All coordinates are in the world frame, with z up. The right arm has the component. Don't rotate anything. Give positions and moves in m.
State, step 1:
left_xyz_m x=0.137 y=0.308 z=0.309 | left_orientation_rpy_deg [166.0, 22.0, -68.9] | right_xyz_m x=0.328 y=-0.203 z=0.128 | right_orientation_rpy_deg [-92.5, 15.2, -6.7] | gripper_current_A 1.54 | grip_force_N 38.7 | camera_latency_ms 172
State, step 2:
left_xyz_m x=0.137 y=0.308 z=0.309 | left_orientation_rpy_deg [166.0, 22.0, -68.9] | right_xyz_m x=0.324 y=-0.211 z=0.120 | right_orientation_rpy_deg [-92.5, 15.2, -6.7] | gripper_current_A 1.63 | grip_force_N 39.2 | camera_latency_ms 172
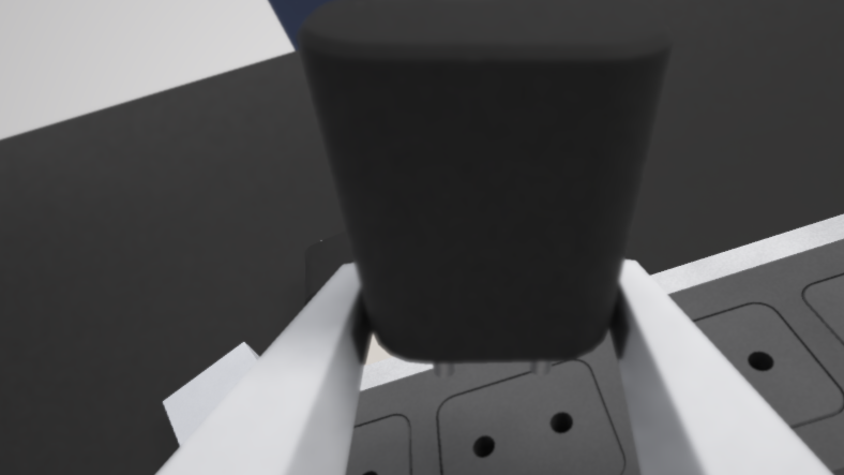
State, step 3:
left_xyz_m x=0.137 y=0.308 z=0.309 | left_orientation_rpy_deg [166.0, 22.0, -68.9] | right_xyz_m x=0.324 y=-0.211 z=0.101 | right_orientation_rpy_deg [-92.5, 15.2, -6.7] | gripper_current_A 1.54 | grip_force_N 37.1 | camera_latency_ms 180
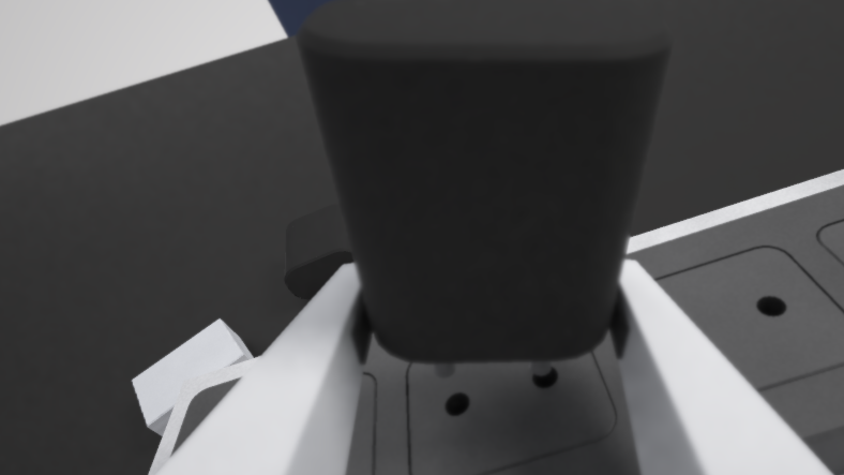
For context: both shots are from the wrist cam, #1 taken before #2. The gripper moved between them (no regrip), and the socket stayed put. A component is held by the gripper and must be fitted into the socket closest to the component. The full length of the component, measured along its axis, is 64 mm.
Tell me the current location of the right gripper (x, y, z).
x=0.324 y=-0.211 z=0.101

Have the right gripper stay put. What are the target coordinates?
x=0.324 y=-0.211 z=0.101

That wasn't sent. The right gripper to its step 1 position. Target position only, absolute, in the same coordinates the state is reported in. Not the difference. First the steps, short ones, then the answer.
Now at x=0.324 y=-0.211 z=0.101
Move by x=0.004 y=0.008 z=0.027
x: 0.324 + 0.004 = 0.328
y: -0.211 + 0.008 = -0.203
z: 0.101 + 0.027 = 0.128
=> x=0.328 y=-0.203 z=0.128
